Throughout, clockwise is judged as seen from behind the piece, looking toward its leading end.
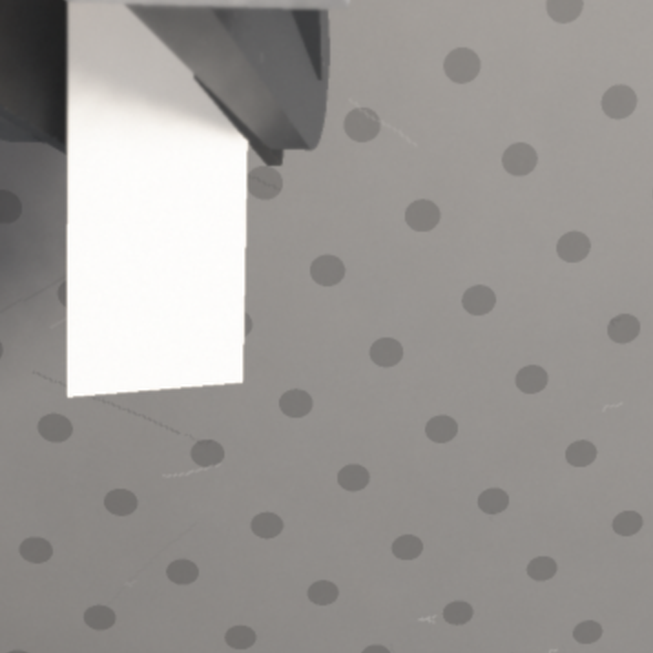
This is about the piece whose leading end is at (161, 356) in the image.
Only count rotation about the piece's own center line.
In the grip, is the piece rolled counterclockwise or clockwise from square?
counterclockwise
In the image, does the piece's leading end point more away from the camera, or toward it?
away
